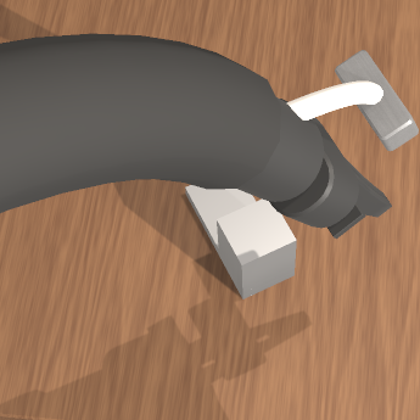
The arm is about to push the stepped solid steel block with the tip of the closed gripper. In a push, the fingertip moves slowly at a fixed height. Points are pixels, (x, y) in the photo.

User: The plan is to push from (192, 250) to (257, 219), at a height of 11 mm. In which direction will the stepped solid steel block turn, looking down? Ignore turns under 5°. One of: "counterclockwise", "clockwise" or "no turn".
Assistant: clockwise
